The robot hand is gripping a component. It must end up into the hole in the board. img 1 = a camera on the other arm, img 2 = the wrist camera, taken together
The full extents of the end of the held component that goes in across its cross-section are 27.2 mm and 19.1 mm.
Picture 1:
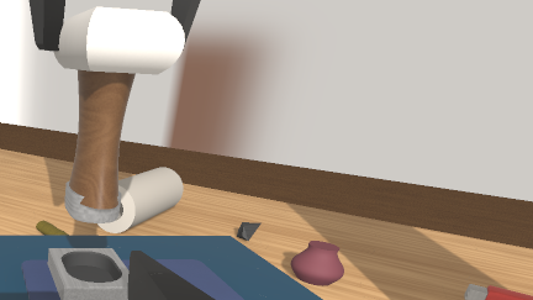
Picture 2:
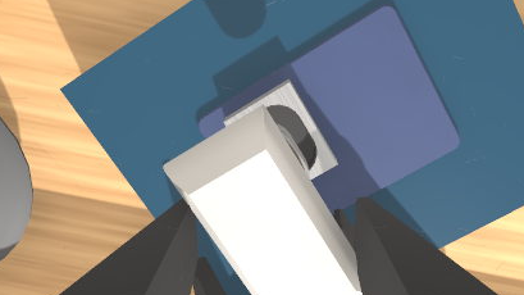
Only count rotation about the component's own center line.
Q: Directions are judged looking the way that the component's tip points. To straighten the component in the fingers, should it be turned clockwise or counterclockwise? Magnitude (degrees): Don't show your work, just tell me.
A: clockwise, 31°
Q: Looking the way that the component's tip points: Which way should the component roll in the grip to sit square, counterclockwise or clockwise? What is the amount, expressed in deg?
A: clockwise, 31°
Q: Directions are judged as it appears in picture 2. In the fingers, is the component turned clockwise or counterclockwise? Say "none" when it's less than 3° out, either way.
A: counterclockwise
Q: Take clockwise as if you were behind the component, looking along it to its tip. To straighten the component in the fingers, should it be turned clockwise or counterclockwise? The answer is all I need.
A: clockwise
